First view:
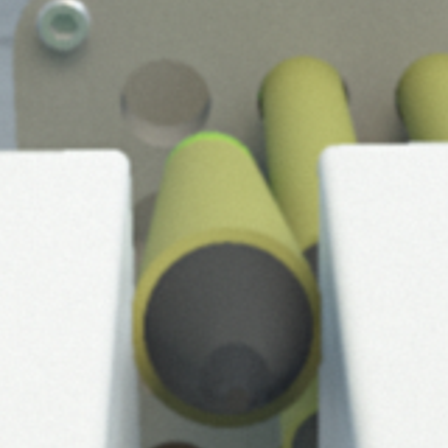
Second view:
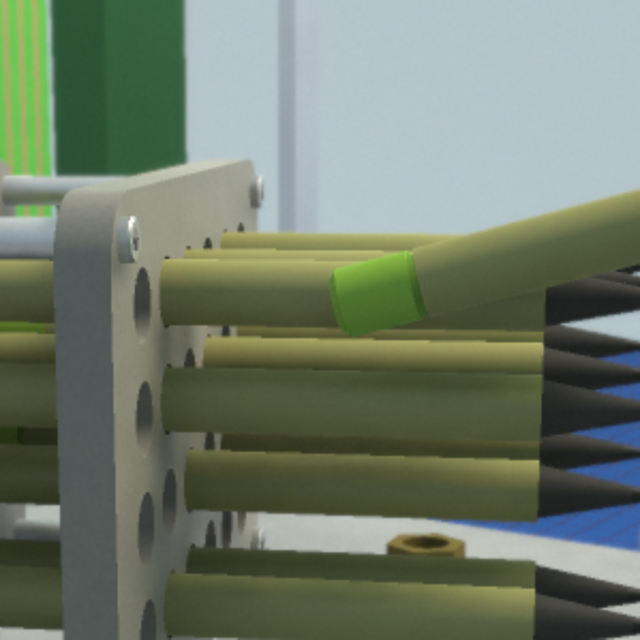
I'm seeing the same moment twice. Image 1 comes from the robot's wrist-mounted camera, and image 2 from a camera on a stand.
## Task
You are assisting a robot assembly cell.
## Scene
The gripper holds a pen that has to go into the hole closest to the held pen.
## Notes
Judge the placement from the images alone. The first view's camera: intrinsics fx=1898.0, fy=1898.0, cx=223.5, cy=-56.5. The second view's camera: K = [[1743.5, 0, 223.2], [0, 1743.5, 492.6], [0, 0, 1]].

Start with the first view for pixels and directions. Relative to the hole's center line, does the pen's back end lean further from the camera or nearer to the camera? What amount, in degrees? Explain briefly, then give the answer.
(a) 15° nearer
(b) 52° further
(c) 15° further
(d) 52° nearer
Leading end at (209, 179)
50 mm back along its center line: (216, 233)
If it were straight, that would be at (213, 436)
The difference has a component of 191.1 px nearer to the camera
At about 14.41 px/mm, that's 191.1 / 14.41 = 13.3 mm
Its back end leans asin(13.3 / 50) = 15° that way, so its leading end points further from the camera
Answer: a
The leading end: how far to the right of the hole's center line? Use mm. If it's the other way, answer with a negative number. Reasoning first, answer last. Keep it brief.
Leading end at (209, 179), hole at (165, 103)
Gap along the axis ≈ 23.3 mm
Pushed straight in, it lands at (208, 104)
Its miss has a component of 43.4 px to the right
Scale that way ≈ 9.73 px/mm
Offset = 43.4 / 9.73 = 4.5 mm
Answer: 4.5
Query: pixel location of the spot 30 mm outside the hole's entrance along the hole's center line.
(159, 204)
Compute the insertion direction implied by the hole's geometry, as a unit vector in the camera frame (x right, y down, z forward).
[-0.01, -0.21, 0.98]
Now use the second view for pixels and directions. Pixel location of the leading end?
(336, 305)
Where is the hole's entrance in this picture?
(142, 305)
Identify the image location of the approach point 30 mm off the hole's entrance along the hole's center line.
(387, 309)
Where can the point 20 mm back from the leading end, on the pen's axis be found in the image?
(496, 263)
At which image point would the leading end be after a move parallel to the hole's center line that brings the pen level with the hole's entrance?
(150, 302)
